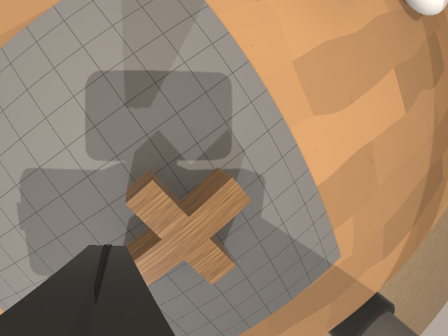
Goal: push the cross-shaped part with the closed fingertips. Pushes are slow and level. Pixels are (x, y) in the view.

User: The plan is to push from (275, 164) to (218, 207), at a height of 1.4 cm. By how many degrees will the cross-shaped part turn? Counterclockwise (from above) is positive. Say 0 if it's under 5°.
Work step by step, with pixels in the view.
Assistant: In the view, it goes mostly left.
The center of mass is at (182, 229).
The push's line passes through the center of mass.
Pushing left, through the center of mass, slides it with almost no turn.
Answer: 0
